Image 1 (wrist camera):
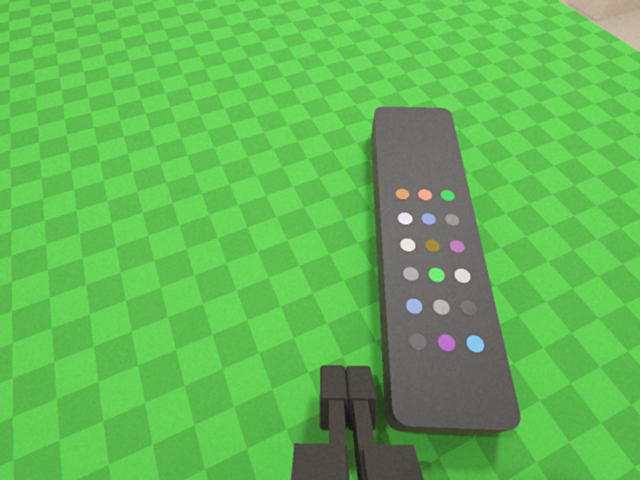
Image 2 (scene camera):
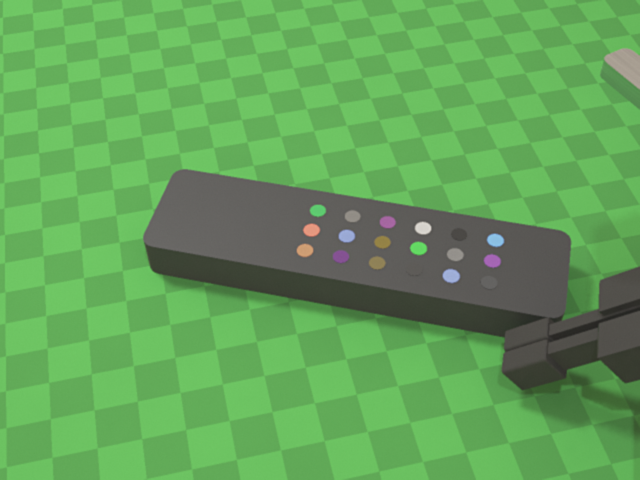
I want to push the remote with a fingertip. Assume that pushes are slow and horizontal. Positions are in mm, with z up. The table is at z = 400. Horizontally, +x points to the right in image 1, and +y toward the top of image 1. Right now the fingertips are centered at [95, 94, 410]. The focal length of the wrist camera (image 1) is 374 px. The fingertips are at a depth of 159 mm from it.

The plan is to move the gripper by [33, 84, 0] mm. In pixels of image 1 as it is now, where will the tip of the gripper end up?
[400, 218]

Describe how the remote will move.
It slides along with almost no turn.
